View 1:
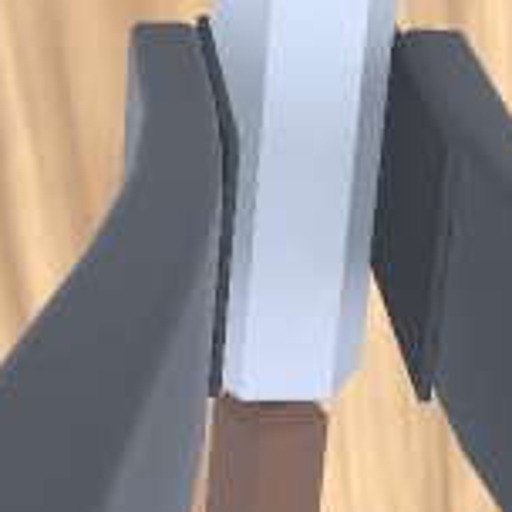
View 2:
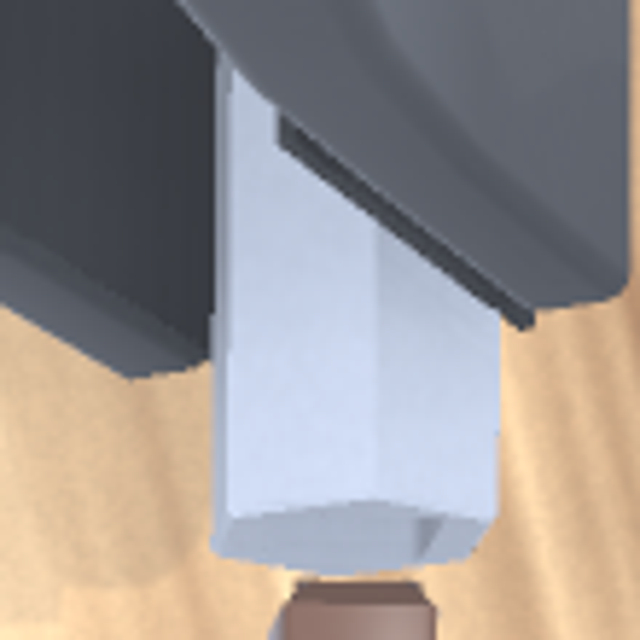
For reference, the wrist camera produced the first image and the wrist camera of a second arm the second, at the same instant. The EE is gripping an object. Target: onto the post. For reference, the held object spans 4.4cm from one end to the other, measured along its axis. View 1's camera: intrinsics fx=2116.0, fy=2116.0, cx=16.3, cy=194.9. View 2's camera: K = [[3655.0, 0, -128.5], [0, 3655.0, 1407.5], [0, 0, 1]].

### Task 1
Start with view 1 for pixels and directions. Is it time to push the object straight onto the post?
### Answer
Yes. It's lined up and straight, so push it straight on.
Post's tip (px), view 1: [272, 393]
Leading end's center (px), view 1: [274, 366]
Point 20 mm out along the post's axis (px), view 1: [294, 140]
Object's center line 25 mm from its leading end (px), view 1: [301, 41]
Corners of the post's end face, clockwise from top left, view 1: [222, 386], [278, 370], [322, 400], [265, 417]
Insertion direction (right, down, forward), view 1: [-0.03, 0.92, 0.40]
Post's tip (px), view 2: [350, 592]
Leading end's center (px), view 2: [351, 539]
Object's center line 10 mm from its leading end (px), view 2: [353, 300]
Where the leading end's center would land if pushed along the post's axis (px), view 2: [350, 592]
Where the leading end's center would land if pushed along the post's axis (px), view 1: [272, 393]
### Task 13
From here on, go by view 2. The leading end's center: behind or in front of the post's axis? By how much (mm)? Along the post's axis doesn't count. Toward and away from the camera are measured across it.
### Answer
0.0 mm
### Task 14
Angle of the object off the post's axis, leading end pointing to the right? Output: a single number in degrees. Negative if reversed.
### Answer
0
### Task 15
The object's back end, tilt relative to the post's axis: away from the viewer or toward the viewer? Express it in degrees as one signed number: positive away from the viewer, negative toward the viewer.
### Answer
0
